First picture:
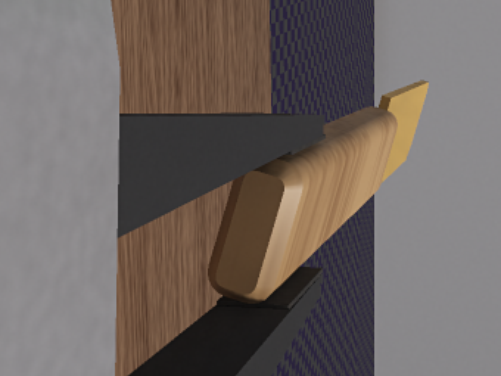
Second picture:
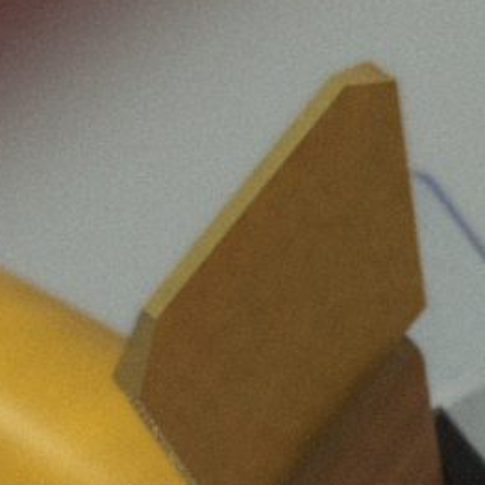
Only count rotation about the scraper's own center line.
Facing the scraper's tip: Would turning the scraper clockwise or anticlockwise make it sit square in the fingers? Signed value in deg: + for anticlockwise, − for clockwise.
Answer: -16
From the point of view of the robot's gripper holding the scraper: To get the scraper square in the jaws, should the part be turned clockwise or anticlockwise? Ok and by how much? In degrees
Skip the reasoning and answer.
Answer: 16° anticlockwise
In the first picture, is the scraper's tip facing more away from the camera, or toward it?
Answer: away
